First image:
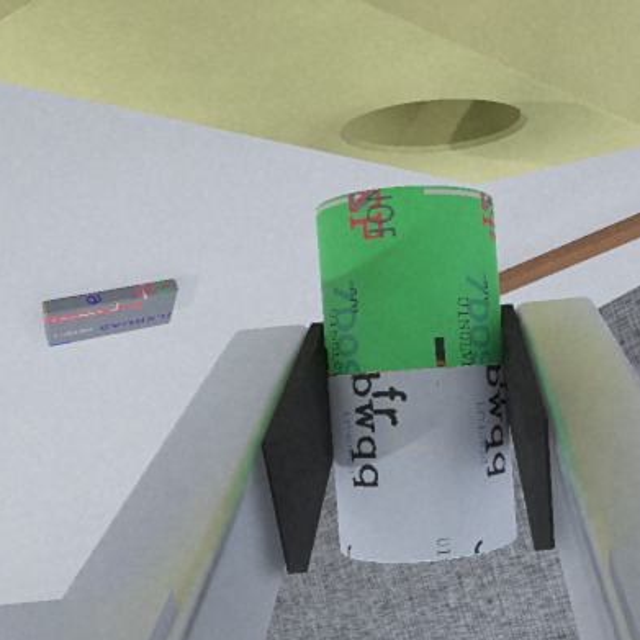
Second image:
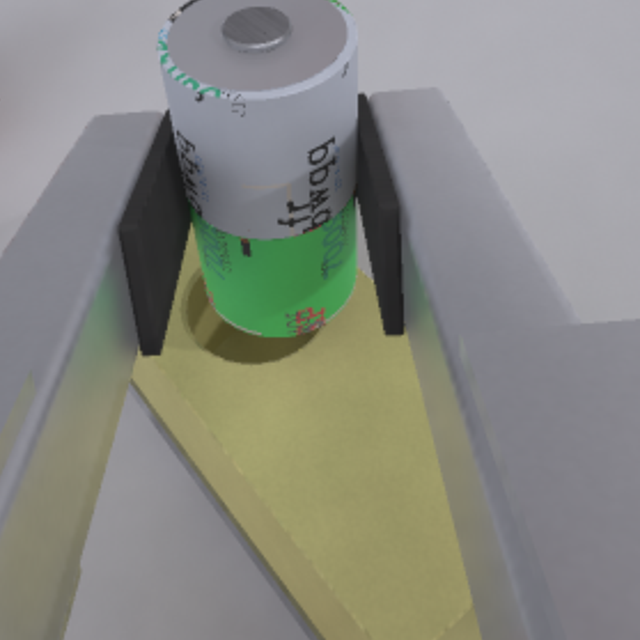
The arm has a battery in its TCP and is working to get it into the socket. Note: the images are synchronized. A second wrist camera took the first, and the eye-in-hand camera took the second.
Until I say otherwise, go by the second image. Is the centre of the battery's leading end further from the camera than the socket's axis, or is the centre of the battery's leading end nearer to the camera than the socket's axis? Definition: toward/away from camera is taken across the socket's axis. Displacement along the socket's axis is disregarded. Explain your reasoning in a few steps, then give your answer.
The second image: tip at (280, 275), socket at (256, 299)
The first image: tip at (404, 204), socket at (433, 129)
Let g be the gap along the axis, d the offset away from the second image's camera, and s the offset to the right in the second image
s ≈ 4.8 mm
In the second image it looks 3.5 mm out along the axis: 0.62 g + 0.79 d - 0.02 s = 3.5
In the first image it looks 10.2 mm out along the axis: 0.96 g + 0.26 d + 0.03 s = 10.2
Solving: g = 11.7 mm, d = -4.7 mm
Answer: Nearer

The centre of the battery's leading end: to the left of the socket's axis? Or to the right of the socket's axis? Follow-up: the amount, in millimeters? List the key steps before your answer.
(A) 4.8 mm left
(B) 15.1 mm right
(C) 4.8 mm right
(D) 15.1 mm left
Tip at (280, 275), socket at (256, 299)
Gap along the axis ≈ 11.7 mm
Pushed straight in, it lands at (285, 316)
Its miss has a component of 26.3 px to the right
Scale that way ≈ 5.47 px/mm
Offset = 26.3 / 5.47 = 4.8 mm
Answer: C

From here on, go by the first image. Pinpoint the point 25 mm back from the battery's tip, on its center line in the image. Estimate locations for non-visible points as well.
(416, 374)

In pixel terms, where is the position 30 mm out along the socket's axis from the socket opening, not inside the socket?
(450, 327)

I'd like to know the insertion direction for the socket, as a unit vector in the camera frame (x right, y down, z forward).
[-0.08, -1.00, -0.03]

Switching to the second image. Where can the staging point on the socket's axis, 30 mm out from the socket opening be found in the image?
(239, 184)

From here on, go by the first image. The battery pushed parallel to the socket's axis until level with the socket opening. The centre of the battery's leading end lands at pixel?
(397, 124)
